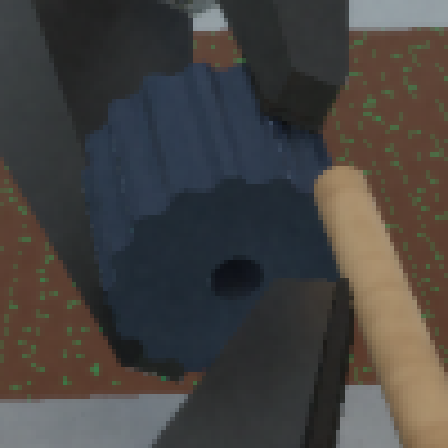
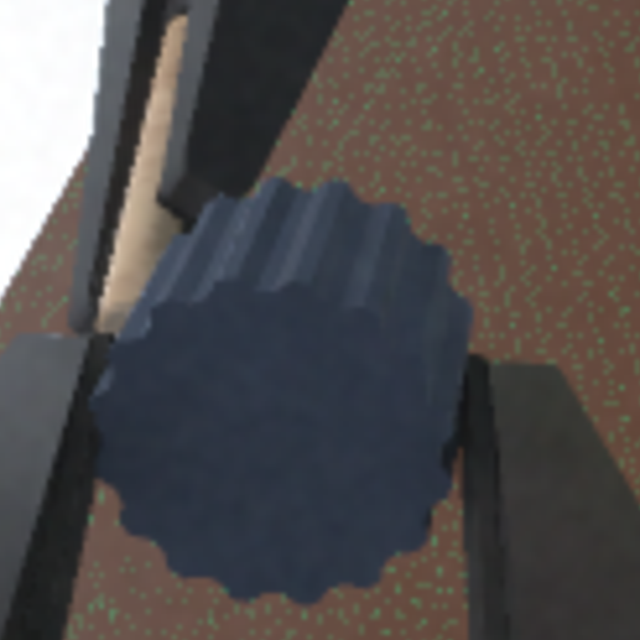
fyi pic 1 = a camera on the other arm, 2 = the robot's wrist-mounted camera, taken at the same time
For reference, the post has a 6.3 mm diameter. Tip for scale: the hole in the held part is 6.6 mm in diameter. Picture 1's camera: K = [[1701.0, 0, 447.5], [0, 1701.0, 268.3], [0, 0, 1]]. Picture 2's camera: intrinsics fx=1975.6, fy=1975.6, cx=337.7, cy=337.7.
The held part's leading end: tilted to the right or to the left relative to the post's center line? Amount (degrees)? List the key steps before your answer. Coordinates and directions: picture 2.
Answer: Leading end at x=309, y=331
20 mm back along its center line: x=275, y=429
If it were straight, that would be at x=301, y=454
The difference has a component of 29.6 px to the left
At about 11.62 px/mm, that's 29.6 / 11.62 = 2.5 mm
Its tail end leans asin(2.5 / 20) = 7° that way, so its leading end points to the right
Answer: right, 7°
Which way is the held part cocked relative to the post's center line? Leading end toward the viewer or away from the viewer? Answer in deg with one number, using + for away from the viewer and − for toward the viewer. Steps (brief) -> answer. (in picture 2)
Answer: If it were straight, the held part would be seen about 32° from end-on
It's seen about 26° from end-on
Its tail end leans 32 - 26 = 6° toward the viewer, so its leading end points away from the viewer
Answer: 6
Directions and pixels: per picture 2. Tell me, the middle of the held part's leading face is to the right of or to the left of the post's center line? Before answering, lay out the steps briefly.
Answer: Leading end at x=309, y=331, post at x=128, y=331
Gap along the axis ≈ 4.2 mm
Pushed straight on, it lands at x=311, y=307
Its miss has a component of 178.2 px to the right
Scale that way ≈ 10.32 px/mm
Offset = 178.2 / 10.32 = 17.3 mm
Answer: right
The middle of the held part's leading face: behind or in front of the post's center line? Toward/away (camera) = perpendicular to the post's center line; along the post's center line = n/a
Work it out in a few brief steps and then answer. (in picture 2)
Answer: Picture 2: leading end at x=309, y=331, post at x=128, y=331
Picture 1: leading end at x=236, y=278, post at x=339, y=187
Let g be the gap along the axis, d the offset away from picture 2's camera, and s the offset to the right in picture 2
s ≈ 17.3 mm
In picture 2 it looks -3.6 mm out along the axis: 0.54 g + 0.84 d - 0.07 s = -3.6
In picture 1 it looks -5.9 mm out along the axis: 0.52 g - 0.55 d - 0.65 s = -5.9
Solving: g = 4.3 mm, d = -5.6 mm
Answer: in front
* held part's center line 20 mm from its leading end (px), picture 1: x=207, y=177
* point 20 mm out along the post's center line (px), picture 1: x=309, y=109
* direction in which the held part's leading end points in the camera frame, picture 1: [0.27, 0.65, -0.71]
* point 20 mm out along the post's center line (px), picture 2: x=102, y=451
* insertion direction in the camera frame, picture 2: [0.02, -0.53, 0.85]
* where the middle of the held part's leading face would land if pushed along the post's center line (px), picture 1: x=241, y=297
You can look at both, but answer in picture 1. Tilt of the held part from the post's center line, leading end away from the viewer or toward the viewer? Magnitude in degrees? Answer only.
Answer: away, 9°
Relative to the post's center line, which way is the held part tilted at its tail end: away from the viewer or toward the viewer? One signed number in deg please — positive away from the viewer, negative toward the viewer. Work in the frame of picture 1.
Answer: -9
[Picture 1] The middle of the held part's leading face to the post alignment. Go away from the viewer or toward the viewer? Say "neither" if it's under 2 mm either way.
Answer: toward
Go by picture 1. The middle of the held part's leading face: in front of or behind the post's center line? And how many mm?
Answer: behind, 10.6 mm
